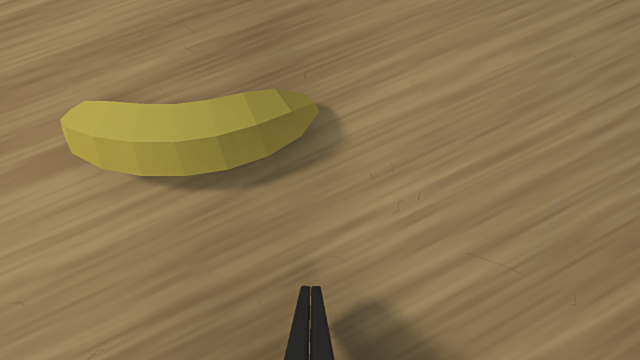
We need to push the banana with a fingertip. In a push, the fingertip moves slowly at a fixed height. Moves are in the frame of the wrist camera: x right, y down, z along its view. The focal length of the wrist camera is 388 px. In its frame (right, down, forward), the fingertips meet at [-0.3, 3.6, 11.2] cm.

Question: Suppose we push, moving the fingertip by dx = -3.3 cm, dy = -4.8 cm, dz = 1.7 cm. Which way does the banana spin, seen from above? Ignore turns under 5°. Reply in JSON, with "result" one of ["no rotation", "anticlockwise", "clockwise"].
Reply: {"result": "anticlockwise"}

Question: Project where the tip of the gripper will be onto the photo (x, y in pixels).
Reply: [211, 143]

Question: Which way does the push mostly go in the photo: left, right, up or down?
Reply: up

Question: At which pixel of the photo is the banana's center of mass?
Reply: [187, 132]

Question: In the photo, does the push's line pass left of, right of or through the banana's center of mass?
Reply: Right of it
